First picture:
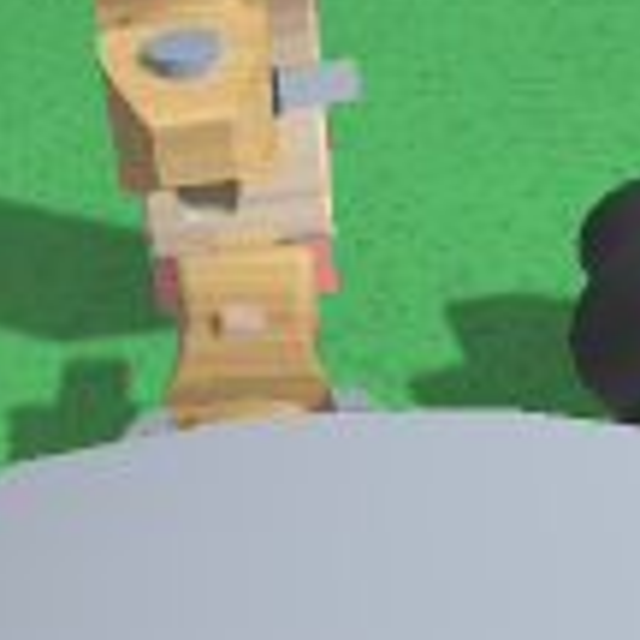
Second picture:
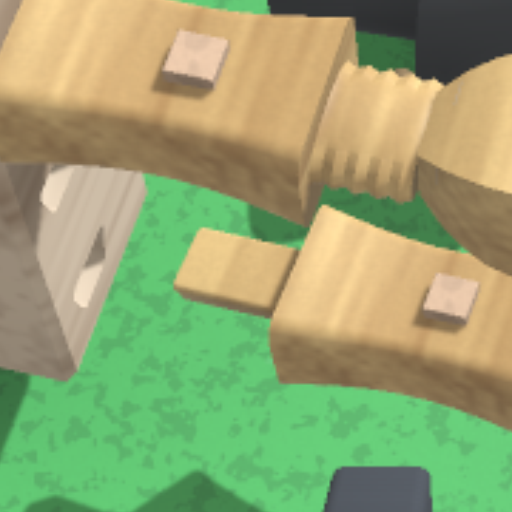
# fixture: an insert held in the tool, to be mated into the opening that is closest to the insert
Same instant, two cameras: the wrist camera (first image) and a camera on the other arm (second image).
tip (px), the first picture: (242, 242)
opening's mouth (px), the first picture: (208, 201)
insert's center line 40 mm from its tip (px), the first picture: (246, 395)
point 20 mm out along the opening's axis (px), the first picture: (216, 272)
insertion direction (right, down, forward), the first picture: [0.06, -0.55, 0.84]
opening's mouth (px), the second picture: (91, 271)
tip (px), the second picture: (189, 267)
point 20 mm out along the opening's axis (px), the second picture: (256, 307)
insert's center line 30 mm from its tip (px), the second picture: (431, 323)
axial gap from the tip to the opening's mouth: 10.4 mm
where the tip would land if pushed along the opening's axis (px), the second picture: (105, 249)
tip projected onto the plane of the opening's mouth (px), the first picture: (237, 206)

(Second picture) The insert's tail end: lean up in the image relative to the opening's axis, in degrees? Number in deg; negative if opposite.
-1

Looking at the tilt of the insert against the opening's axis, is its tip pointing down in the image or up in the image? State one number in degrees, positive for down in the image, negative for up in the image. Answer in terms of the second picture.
-1

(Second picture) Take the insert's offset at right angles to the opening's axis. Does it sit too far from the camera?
Yes.

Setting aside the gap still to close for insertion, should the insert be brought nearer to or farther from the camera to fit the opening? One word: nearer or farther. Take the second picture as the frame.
nearer

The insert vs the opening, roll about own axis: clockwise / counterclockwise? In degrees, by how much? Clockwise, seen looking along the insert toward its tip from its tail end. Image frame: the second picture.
clockwise, 3 degrees

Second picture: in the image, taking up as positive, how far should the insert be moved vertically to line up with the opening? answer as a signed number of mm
-2.9 mm

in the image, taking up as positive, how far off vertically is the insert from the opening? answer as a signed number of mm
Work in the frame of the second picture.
+2.9 mm

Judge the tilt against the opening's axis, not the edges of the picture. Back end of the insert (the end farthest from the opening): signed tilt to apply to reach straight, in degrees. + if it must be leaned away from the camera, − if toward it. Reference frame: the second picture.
5°
